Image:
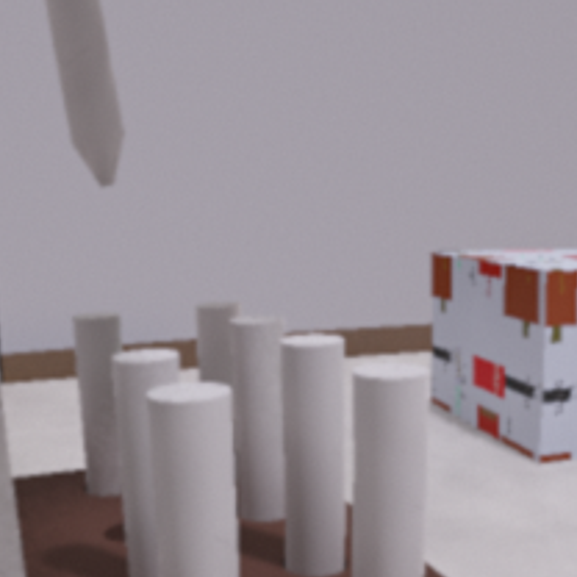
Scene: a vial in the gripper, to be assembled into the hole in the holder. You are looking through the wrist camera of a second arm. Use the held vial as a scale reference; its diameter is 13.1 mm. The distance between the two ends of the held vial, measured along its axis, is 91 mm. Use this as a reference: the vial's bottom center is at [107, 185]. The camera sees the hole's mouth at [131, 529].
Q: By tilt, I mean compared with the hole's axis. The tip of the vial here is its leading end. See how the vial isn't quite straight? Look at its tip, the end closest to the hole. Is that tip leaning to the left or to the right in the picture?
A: Right
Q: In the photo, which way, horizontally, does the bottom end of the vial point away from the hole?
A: Right
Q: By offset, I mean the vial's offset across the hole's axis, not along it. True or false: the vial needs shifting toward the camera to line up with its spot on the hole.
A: True
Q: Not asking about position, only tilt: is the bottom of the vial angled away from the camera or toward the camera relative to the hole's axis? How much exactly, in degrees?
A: 3 deg away
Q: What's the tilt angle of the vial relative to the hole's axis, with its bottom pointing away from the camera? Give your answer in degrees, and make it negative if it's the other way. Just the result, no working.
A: 3
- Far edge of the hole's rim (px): [130, 519]
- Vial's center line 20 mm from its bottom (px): [92, 105]
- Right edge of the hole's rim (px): [159, 527]
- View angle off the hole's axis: 68 deg
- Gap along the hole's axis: 84 mm
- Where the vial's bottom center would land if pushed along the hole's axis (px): [130, 516]
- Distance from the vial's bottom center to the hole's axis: 10 mm
